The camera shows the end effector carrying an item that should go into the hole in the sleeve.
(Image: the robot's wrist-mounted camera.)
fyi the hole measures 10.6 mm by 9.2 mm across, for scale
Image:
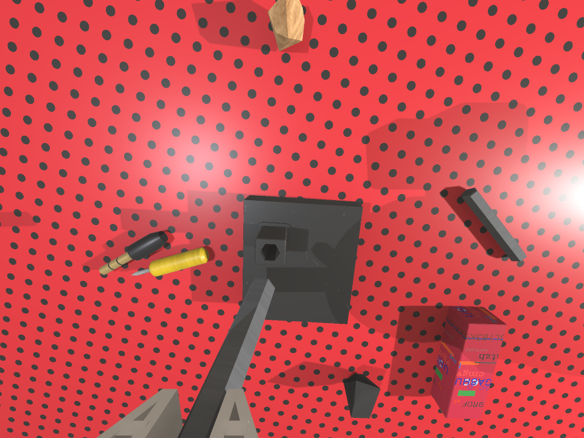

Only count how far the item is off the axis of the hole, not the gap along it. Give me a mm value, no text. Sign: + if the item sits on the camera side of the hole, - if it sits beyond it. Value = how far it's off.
-3.0

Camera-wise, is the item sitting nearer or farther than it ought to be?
farther

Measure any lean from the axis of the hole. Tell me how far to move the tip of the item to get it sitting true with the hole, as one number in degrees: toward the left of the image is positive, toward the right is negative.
6°

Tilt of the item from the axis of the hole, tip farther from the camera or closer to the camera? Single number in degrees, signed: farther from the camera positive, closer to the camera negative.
-13

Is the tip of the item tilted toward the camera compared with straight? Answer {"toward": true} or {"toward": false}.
{"toward": true}

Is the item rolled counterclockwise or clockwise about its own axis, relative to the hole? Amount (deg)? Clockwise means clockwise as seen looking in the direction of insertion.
Counterclockwise, 3 degrees
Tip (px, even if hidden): [263, 285]
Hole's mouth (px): [270, 252]
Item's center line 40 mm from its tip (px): [220, 389]
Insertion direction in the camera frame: [0.00, -0.23, 0.97]
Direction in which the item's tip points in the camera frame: [0.16, -0.41, 0.90]
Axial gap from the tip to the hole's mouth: 29.3 mm
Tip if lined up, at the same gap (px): [263, 279]
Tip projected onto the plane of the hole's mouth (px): [269, 257]
